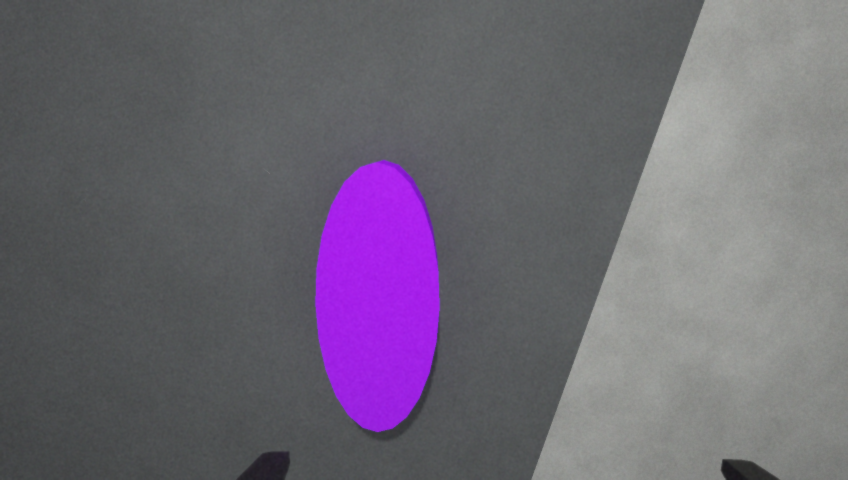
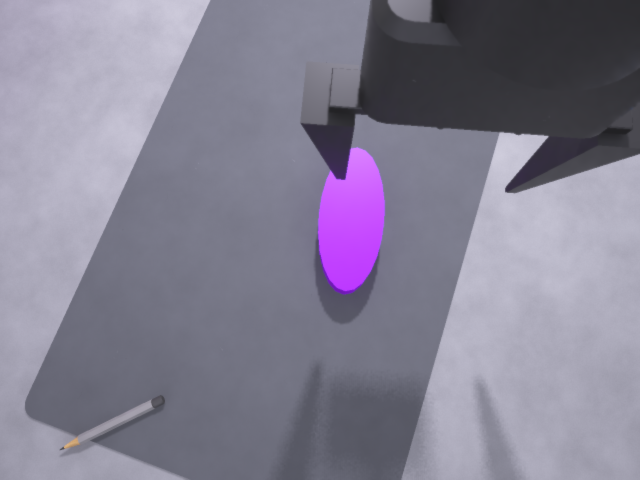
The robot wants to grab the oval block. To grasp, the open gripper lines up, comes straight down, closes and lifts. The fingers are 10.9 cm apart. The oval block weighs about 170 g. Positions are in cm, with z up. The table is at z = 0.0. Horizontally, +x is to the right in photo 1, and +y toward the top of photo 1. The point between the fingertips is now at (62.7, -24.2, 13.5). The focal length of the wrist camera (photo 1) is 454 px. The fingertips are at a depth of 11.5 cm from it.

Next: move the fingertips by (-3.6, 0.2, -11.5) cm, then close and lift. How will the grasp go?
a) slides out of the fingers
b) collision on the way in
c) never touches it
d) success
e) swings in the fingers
d
